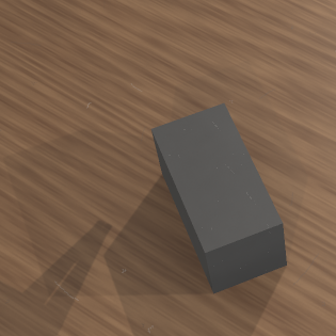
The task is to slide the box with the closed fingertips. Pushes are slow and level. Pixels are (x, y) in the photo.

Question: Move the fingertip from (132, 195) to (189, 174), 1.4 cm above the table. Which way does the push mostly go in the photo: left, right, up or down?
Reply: right

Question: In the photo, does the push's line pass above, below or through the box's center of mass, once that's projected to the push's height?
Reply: Above it

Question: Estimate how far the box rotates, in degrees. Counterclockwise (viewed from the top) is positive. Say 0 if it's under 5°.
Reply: -24
